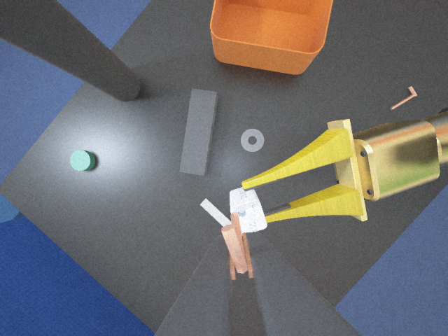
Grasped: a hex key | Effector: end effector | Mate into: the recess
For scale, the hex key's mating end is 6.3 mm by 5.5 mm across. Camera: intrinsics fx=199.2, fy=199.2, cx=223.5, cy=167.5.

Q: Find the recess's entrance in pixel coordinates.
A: (242, 213)
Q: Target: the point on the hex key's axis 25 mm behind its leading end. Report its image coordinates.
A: (236, 232)
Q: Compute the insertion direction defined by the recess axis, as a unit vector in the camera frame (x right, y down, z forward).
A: [0.01, -0.19, 0.98]
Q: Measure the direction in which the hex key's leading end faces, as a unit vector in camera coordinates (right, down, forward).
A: [0.00, -0.18, 0.98]
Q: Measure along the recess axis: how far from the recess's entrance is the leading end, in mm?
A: 2.8 mm
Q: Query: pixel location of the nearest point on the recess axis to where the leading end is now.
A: (242, 214)
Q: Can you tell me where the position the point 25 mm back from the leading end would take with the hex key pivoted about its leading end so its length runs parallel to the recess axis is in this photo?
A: (236, 232)
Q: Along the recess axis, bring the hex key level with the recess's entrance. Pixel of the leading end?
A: (234, 213)
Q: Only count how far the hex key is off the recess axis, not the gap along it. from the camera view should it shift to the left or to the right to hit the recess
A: to the right
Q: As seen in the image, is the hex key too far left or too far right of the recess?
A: Too far left
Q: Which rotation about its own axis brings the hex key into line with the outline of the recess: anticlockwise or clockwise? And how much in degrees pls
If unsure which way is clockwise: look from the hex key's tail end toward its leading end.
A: Can't tell exactly from this view: somewhere between 21° clockwise and 9° anticlockwise. I'd look again from closer, or from another side.
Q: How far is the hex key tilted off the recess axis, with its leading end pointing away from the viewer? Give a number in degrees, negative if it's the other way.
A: 0
